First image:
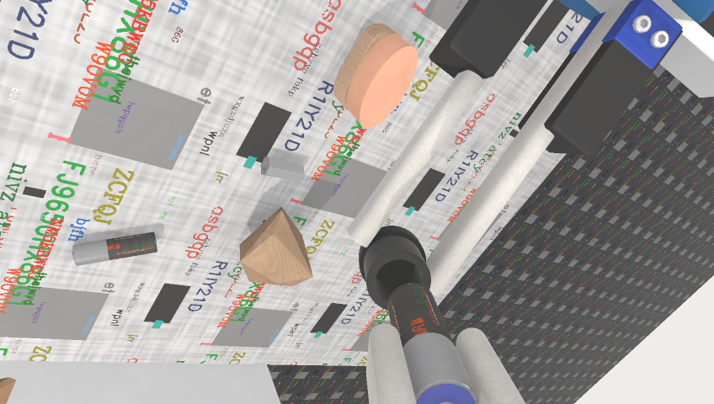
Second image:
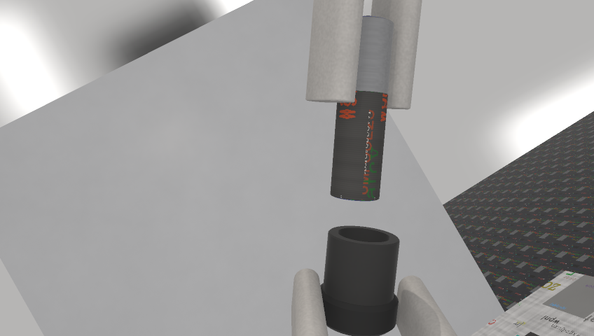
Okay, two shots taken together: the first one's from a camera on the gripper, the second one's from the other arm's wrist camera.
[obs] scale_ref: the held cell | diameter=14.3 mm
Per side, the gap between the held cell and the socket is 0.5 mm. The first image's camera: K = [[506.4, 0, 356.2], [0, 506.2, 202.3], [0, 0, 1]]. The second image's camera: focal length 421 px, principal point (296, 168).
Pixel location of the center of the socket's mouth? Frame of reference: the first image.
(398, 282)

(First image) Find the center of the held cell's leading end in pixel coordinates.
(410, 304)

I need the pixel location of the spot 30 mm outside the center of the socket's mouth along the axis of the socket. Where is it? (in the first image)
(412, 325)

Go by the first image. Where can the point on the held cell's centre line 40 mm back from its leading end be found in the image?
(436, 382)

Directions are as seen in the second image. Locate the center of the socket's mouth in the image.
(363, 234)

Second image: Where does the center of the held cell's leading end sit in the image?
(354, 197)

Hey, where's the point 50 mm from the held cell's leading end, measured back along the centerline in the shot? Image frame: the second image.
(368, 22)

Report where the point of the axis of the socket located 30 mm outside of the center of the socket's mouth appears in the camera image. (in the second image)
(373, 132)

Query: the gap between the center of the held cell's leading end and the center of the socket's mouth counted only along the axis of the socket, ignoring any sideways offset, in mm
11 mm

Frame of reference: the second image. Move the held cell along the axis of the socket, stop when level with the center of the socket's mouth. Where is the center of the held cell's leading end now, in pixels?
(351, 232)

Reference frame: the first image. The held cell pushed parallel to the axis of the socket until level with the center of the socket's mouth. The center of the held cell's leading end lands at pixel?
(406, 290)

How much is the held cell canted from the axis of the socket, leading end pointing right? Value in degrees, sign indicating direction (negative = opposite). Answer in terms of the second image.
1.1

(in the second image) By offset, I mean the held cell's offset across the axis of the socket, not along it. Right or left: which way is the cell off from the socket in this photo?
It's off to the left.

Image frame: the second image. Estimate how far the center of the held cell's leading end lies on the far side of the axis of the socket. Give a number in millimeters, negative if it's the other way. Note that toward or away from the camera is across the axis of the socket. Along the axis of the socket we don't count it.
0

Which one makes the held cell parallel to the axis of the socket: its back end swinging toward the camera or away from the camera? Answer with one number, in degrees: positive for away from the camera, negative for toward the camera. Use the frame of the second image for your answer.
-1.0

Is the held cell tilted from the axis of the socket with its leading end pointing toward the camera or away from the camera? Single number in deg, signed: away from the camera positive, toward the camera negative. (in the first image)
-1.4

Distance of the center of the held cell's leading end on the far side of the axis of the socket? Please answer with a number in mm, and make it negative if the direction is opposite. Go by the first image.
3
